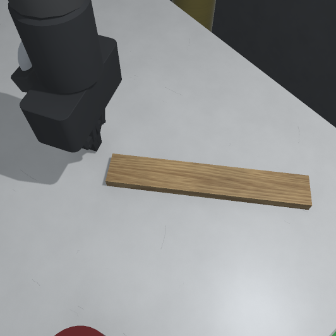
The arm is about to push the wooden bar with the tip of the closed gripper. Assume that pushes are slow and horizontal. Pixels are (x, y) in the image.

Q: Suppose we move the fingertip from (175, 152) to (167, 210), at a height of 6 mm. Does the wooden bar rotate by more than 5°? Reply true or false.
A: true
